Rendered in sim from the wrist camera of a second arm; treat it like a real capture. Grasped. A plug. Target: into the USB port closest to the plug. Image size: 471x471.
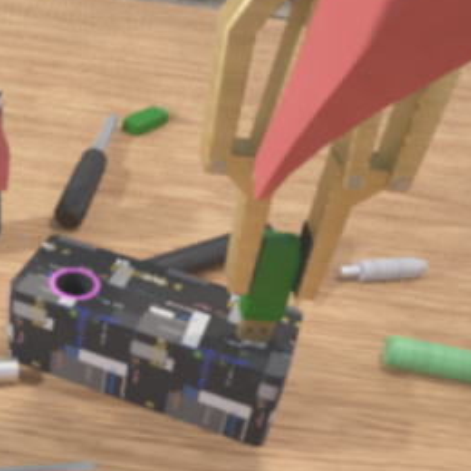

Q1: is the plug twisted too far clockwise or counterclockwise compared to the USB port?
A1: counterclockwise
